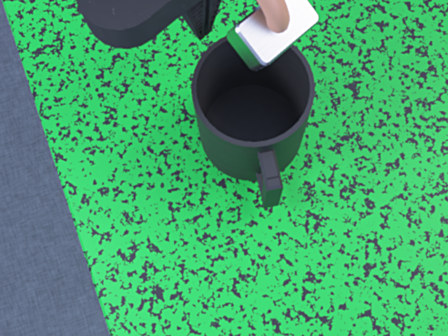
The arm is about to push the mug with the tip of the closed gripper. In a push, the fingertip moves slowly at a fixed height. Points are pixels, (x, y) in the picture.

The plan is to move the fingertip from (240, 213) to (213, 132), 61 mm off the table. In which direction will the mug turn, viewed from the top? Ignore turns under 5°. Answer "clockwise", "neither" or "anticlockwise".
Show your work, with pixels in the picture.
In the picture, it goes mostly up.
The center of mass is at (253, 121). Projected to the push's height, it's at (254, 112).
The push's line passes left of the center of mass.
Pushing up, left of the center of mass, turns it clockwise.
Answer: clockwise
